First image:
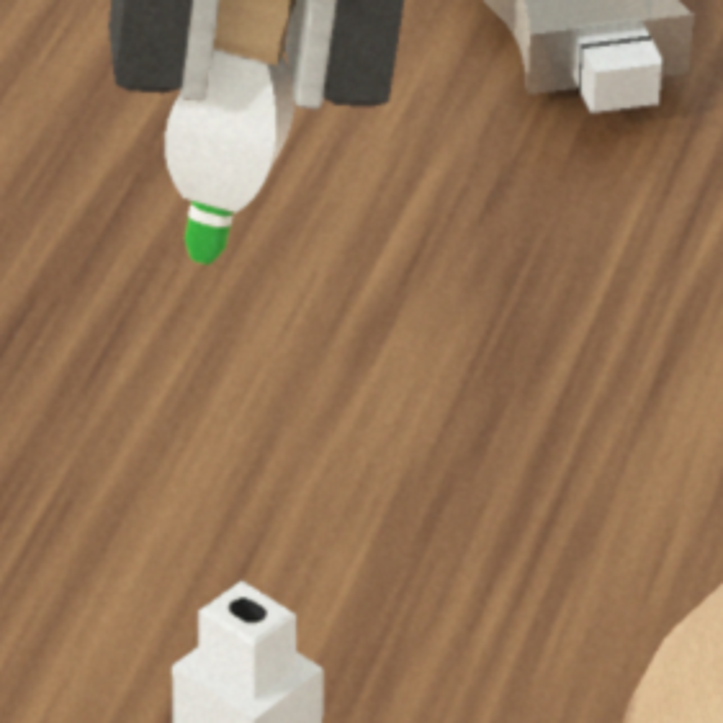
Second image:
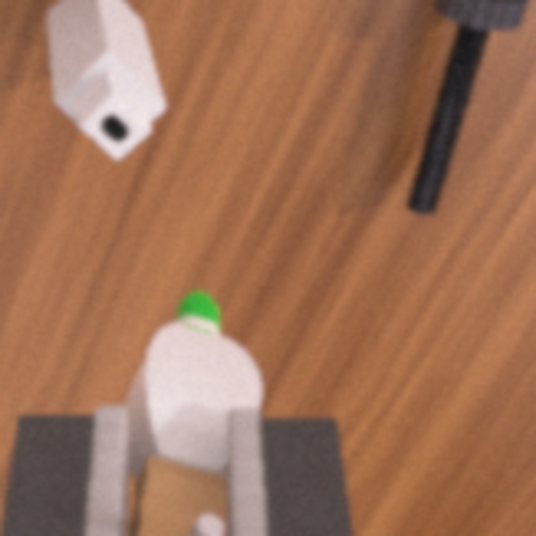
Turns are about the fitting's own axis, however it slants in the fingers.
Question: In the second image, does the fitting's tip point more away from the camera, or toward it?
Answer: away
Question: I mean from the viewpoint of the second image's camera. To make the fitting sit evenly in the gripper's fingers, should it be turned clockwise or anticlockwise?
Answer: anticlockwise
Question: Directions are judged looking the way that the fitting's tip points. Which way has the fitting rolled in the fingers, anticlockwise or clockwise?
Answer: clockwise
